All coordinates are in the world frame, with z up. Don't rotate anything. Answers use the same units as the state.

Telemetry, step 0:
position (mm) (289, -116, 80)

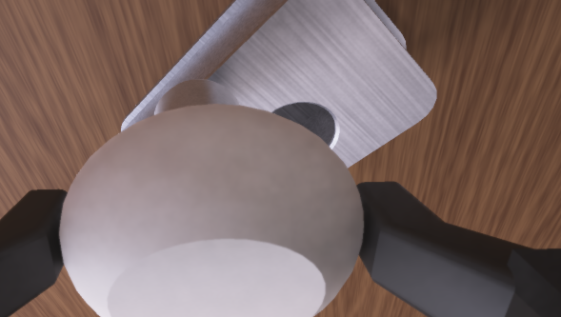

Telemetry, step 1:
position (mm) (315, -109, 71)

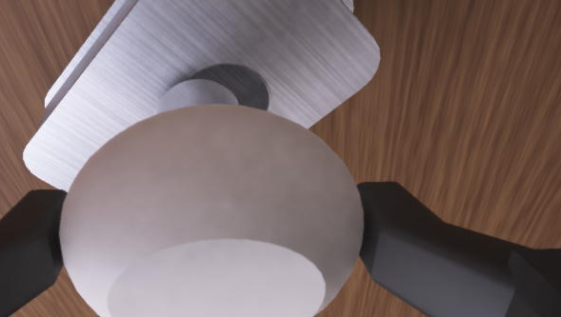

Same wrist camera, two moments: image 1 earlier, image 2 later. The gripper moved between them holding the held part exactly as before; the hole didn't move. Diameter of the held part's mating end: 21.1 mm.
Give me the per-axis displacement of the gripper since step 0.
(26, 7, -9)
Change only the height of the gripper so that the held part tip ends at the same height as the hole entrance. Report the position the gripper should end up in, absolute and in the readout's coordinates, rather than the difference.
(315, -109, 70)
